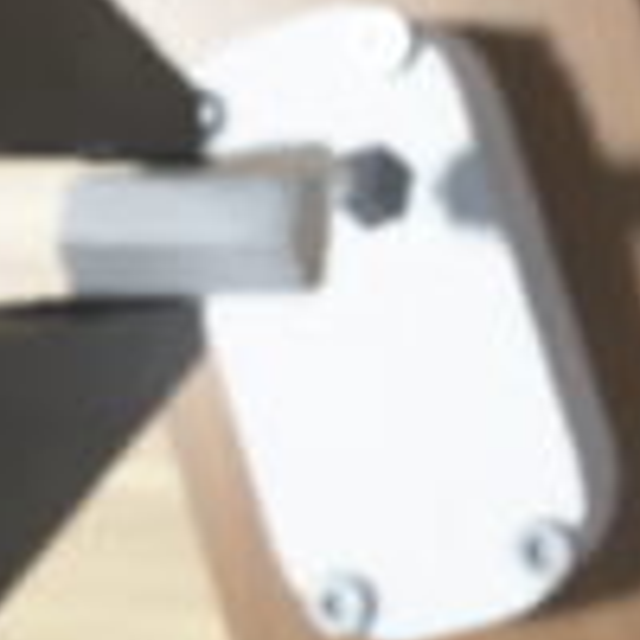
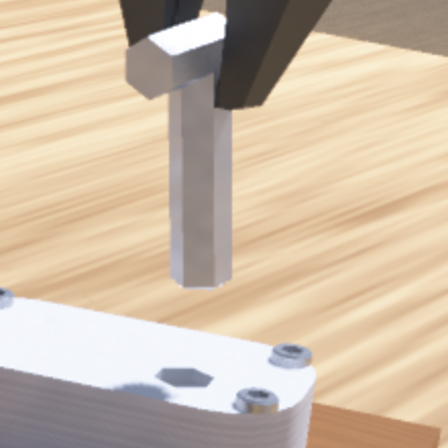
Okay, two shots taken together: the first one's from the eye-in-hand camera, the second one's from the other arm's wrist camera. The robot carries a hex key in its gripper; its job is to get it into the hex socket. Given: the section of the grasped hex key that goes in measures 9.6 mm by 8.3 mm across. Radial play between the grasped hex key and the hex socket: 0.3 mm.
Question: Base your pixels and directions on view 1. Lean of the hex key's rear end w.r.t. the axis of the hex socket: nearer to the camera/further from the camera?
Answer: nearer
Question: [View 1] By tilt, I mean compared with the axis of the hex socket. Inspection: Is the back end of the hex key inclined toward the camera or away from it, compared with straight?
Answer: The back end is inclined 4° toward the camera.
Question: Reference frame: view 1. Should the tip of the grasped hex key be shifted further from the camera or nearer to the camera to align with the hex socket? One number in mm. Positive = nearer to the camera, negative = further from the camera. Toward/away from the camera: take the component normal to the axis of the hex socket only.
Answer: 0.3
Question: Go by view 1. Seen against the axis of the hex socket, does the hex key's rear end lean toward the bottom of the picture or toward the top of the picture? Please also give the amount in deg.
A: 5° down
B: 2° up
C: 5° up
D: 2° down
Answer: A
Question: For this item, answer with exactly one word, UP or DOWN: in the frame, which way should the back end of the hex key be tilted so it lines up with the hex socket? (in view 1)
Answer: UP
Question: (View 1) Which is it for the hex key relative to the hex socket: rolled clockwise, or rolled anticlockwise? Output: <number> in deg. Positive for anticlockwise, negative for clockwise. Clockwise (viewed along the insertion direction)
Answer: -19
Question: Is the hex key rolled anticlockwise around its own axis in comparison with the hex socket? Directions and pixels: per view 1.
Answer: no
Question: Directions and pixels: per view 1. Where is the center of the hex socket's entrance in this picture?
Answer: (373, 186)
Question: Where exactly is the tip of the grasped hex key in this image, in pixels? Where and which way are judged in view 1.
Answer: (306, 180)
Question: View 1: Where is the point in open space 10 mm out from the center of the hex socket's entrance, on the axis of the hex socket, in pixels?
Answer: (336, 188)
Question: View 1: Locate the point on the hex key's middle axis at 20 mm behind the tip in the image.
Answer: (229, 205)
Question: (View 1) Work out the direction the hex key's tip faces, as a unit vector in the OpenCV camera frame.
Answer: [0.27, -0.11, 0.96]
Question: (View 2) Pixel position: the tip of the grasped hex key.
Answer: (200, 281)
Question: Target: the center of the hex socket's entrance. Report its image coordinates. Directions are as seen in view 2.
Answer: (184, 377)
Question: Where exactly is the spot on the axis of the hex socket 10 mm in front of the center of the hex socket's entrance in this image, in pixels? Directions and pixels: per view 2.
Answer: (190, 319)
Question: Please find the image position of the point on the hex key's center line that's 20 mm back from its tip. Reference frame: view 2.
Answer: (200, 160)
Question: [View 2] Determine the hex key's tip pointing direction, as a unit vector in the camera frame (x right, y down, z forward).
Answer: [0.08, 0.93, 0.35]
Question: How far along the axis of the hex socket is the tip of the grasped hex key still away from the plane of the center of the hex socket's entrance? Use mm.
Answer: 16.6 mm
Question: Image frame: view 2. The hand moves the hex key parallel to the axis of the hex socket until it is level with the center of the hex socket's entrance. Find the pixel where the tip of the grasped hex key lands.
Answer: (189, 378)
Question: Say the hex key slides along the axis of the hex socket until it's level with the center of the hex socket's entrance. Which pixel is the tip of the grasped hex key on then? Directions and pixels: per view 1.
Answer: (370, 177)
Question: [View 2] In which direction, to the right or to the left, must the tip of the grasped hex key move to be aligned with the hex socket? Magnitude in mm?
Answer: left, 0.9 mm
